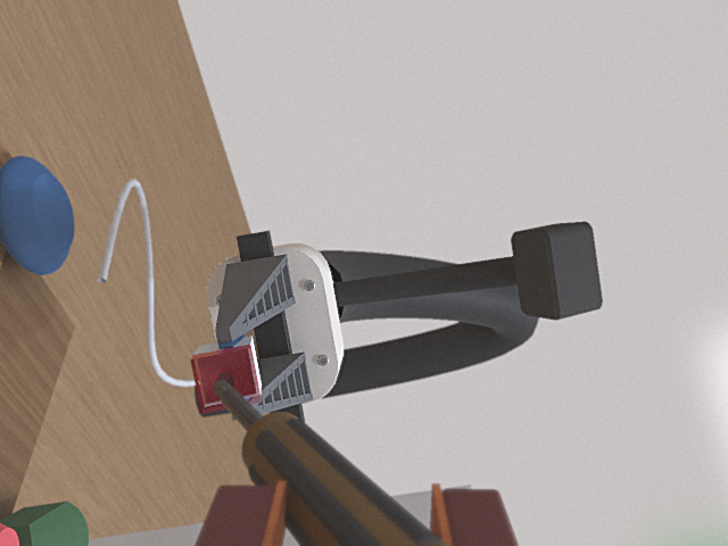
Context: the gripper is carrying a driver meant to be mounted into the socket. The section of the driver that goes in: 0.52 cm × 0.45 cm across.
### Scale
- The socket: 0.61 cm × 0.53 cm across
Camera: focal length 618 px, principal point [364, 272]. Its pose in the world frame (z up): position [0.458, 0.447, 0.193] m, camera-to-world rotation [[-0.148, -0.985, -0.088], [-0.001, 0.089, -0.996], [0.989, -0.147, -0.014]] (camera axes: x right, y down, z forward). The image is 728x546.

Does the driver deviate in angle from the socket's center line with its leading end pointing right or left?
left
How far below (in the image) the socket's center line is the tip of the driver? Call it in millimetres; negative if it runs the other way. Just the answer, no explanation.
-1.7
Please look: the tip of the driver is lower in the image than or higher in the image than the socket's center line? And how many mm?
higher, 1.7 mm
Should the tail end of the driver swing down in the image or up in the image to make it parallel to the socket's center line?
up
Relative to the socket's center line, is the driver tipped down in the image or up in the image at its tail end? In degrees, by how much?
down, 3 degrees
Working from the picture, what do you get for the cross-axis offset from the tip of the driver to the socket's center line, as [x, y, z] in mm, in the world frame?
[-1.8, 0.0, 0.0]
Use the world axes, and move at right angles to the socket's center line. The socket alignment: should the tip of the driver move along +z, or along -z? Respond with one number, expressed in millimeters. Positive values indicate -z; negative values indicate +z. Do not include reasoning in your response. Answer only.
0.0
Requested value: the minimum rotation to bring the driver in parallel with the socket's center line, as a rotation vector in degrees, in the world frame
[-19, 1, -6]
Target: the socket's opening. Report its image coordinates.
[225, 381]
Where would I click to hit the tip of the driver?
[220, 387]
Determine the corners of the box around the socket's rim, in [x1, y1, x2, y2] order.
[216, 372, 235, 390]
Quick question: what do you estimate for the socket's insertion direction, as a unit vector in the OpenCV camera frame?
[-0.15, -0.07, 0.99]
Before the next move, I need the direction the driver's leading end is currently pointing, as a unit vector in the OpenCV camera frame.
[-0.46, -0.11, 0.88]
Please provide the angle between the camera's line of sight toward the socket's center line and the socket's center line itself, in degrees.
14 degrees
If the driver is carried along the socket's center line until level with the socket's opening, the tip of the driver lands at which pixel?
[224, 375]
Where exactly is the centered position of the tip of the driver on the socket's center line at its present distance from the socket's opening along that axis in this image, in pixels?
[221, 393]
